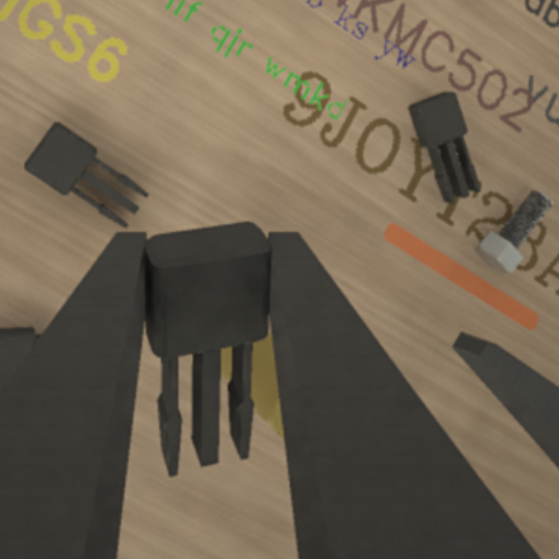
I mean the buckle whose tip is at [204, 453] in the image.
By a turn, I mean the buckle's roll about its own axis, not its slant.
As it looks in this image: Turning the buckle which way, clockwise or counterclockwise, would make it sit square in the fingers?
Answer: Clockwise
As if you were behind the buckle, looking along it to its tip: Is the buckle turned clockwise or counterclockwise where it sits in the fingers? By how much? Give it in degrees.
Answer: 17° counterclockwise
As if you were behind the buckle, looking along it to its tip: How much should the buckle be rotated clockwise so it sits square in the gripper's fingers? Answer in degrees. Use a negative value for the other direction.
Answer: 17
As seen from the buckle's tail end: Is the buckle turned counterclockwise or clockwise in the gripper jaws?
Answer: Counterclockwise
